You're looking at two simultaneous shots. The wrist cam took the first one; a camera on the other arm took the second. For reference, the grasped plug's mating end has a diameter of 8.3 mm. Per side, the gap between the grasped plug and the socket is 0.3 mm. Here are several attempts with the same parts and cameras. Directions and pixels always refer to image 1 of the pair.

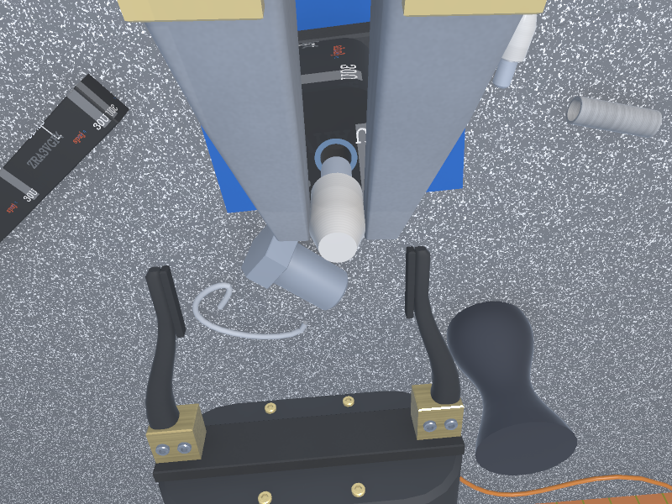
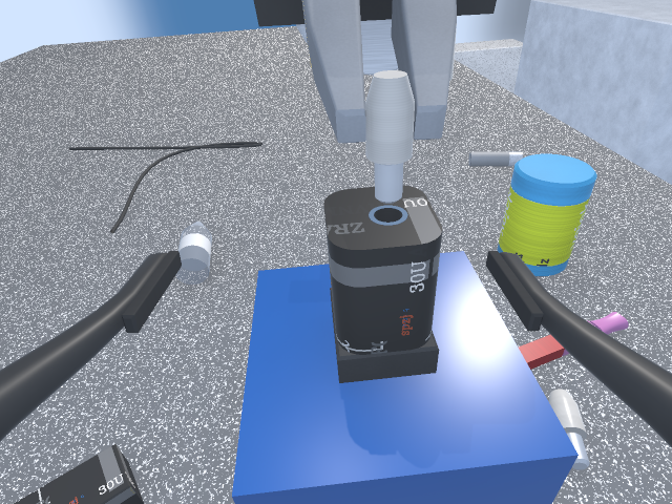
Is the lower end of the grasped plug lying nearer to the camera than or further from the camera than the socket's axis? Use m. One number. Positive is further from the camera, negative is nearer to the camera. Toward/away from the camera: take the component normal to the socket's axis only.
0.0000
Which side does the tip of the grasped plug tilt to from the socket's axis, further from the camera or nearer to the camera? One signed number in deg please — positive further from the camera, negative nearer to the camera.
0
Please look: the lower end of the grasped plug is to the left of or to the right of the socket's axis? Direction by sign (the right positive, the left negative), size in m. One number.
0.0000
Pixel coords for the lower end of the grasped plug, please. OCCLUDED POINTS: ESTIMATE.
(336, 167)

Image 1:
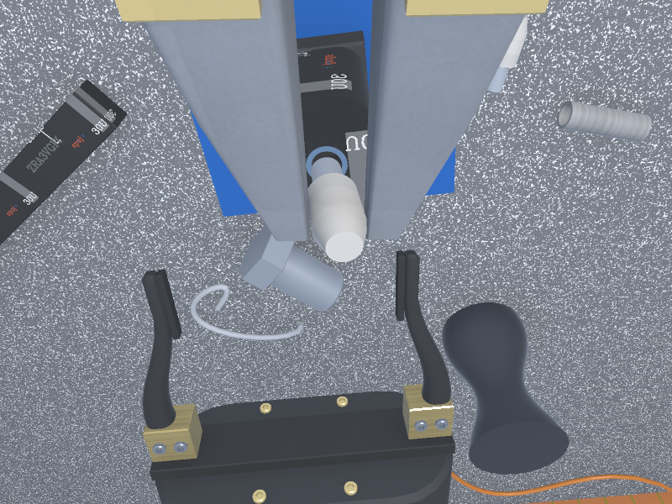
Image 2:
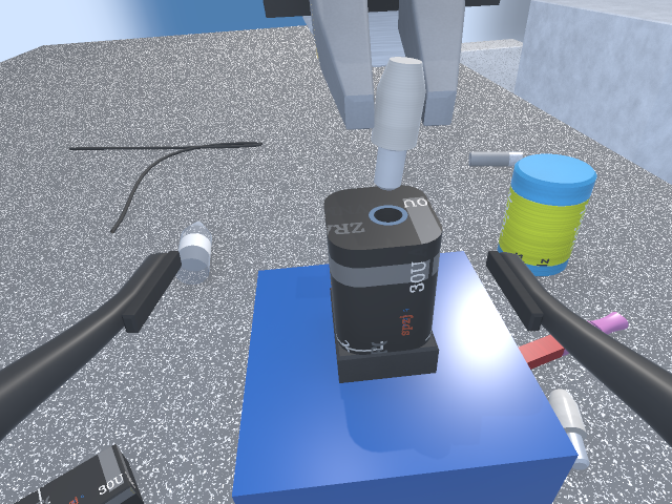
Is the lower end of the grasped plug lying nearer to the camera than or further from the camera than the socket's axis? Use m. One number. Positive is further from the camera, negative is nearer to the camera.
-0.0034
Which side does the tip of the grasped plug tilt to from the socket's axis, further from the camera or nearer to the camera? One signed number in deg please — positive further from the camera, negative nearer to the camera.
+1
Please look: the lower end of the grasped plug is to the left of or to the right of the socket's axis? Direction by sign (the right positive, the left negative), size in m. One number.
-0.0004
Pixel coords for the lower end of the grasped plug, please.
(325, 168)

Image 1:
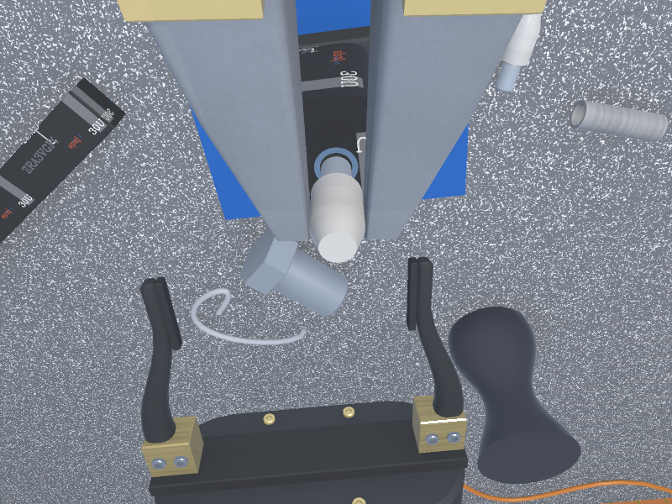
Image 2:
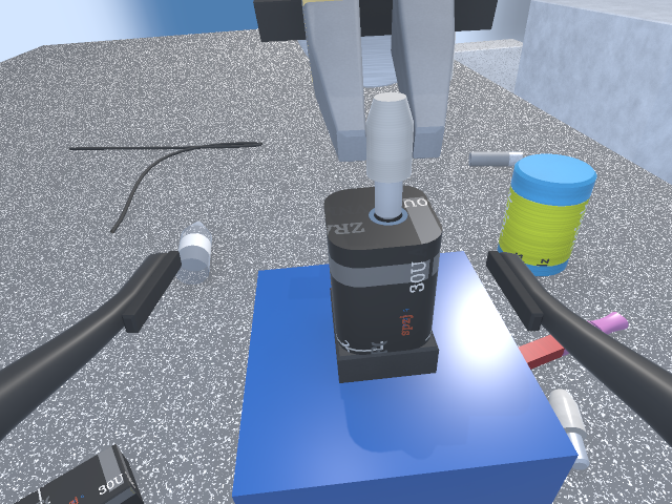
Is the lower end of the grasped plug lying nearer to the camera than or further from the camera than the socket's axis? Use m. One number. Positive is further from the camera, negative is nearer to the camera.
0.0000
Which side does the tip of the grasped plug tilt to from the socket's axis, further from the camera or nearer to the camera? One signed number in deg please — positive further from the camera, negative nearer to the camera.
0
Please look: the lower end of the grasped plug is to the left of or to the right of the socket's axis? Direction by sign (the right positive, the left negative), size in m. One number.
0.0000
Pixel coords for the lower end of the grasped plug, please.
(336, 167)

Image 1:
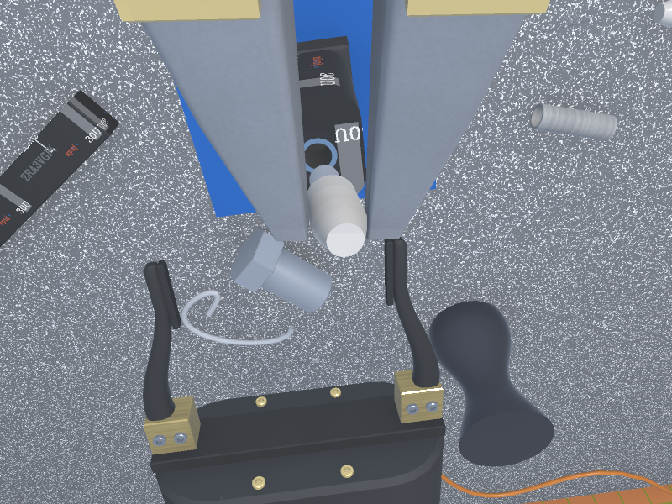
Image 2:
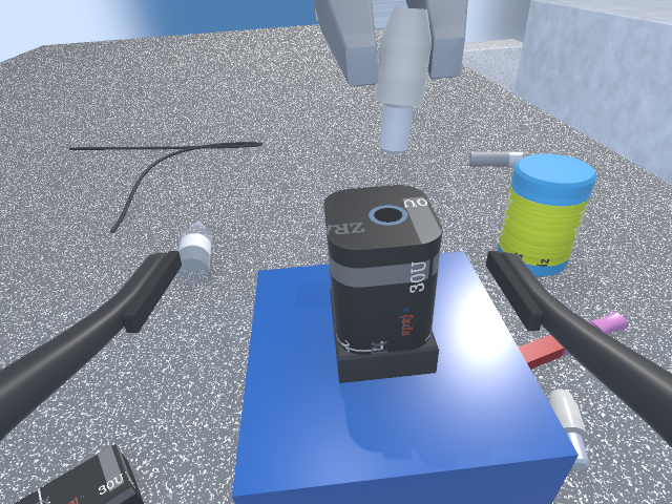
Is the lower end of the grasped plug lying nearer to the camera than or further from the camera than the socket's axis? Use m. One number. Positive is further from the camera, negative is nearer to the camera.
-0.0029
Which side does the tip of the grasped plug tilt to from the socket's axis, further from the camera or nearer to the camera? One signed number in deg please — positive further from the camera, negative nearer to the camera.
+5
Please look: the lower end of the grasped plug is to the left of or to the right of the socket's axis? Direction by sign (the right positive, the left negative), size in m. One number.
+0.0013
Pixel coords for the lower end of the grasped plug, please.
(323, 177)
